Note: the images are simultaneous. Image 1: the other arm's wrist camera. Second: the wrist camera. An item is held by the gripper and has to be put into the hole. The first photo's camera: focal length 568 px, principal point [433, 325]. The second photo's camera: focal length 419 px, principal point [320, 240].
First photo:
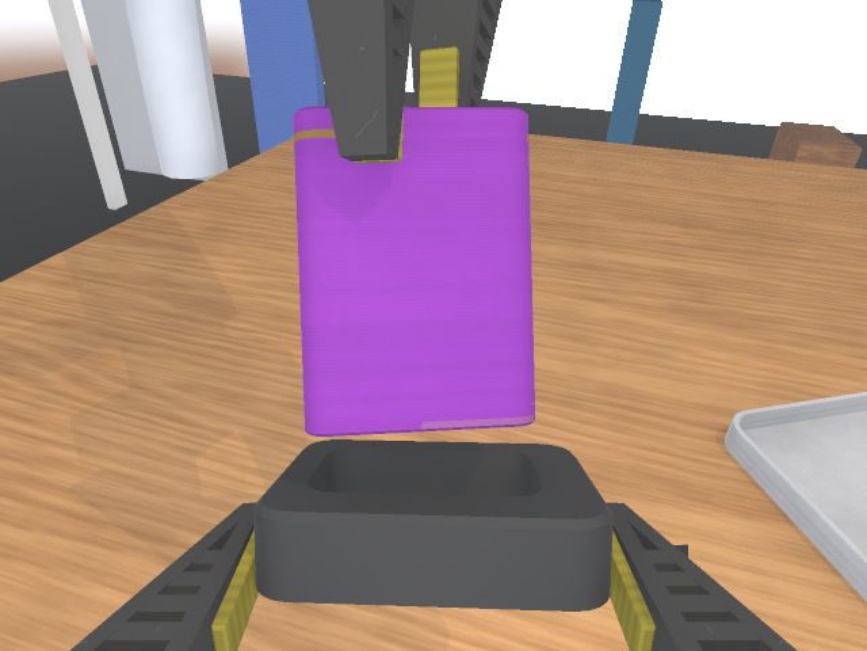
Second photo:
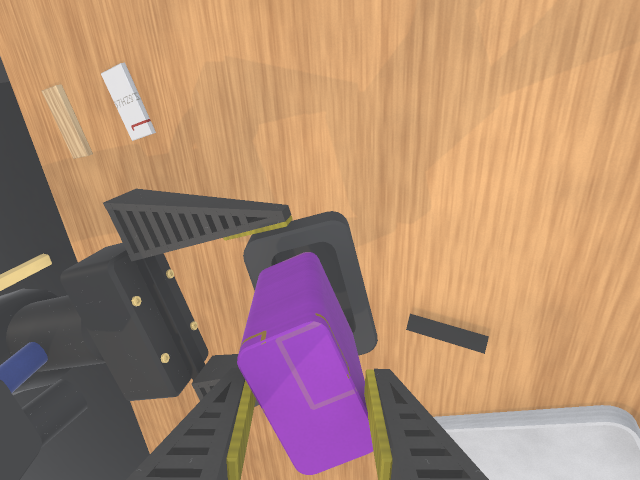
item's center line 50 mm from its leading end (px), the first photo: [411, 181]
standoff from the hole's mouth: 11.9 mm
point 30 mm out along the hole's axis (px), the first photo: [427, 333]
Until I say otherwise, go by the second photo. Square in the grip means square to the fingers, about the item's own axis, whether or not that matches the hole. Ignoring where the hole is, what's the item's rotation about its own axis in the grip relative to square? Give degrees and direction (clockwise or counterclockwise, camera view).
24° counterclockwise
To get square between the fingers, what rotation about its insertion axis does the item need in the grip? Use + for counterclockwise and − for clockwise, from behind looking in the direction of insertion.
-24°
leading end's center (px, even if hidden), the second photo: [307, 308]
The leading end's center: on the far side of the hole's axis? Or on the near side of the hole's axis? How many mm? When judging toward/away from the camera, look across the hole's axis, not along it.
near side, 0.6 mm
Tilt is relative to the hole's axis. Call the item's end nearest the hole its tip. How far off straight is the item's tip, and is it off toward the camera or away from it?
3°, away from the camera
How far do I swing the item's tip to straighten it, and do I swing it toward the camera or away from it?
3°, toward the camera
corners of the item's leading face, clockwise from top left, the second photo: [256, 273], [313, 249], [354, 340], [301, 362]
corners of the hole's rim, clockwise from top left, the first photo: [331, 447], [528, 451], [546, 497], [299, 491]
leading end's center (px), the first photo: [418, 419]
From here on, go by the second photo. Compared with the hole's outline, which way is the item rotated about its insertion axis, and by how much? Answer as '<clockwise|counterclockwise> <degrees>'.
counterclockwise 8
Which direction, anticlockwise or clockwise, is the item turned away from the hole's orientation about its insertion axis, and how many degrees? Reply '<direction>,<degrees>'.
anticlockwise,8
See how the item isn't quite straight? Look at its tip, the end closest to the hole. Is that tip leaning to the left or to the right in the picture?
Left
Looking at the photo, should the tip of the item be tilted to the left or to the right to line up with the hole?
To the right.
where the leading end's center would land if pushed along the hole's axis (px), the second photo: [307, 295]
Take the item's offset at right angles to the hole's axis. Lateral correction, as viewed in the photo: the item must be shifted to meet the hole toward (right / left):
Right
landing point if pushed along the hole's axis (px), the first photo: [418, 473]
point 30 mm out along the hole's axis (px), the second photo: [314, 332]
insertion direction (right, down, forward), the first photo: [-0.01, 1.00, 0.09]
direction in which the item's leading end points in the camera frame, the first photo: [0.03, 1.00, 0.03]
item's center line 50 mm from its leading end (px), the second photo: [310, 380]
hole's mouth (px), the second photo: [314, 296]
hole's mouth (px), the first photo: [426, 469]
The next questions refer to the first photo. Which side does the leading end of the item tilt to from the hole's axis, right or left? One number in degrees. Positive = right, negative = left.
2
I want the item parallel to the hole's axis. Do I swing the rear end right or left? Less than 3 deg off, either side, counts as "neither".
neither
